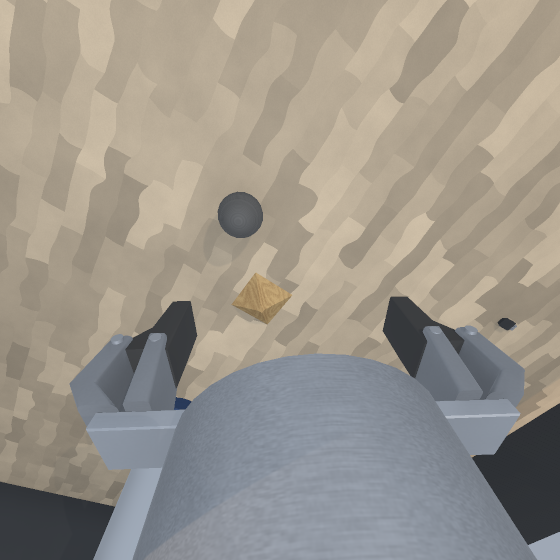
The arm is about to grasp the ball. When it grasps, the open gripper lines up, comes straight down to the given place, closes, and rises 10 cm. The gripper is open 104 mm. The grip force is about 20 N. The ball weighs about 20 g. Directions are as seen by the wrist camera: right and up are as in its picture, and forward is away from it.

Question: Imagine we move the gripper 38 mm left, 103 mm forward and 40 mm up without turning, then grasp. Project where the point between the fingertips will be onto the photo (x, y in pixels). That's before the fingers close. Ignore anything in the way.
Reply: (245, 258)

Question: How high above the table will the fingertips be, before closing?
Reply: 27 mm

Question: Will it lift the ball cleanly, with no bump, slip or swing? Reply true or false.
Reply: false

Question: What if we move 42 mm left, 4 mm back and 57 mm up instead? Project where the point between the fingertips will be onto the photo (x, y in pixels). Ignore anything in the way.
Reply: (210, 209)

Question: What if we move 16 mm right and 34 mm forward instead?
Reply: (312, 309)

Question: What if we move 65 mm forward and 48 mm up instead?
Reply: (287, 244)

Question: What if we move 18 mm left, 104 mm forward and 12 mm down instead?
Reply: (267, 314)
